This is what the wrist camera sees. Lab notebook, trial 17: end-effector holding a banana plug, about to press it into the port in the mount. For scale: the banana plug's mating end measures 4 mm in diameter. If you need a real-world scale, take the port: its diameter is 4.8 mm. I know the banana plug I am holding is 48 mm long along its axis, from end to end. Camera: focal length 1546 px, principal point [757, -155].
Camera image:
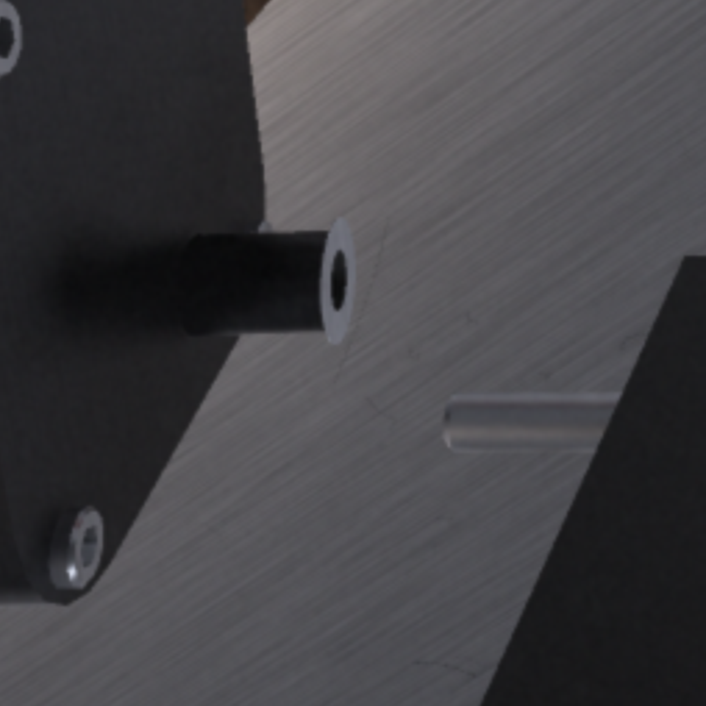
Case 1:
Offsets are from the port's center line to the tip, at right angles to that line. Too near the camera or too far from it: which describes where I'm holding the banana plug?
Too near the camera.
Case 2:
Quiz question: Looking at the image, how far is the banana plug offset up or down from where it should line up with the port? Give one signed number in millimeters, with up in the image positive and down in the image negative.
-10 mm
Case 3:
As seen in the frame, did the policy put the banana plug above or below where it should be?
Below
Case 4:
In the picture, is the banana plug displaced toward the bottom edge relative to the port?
Yes
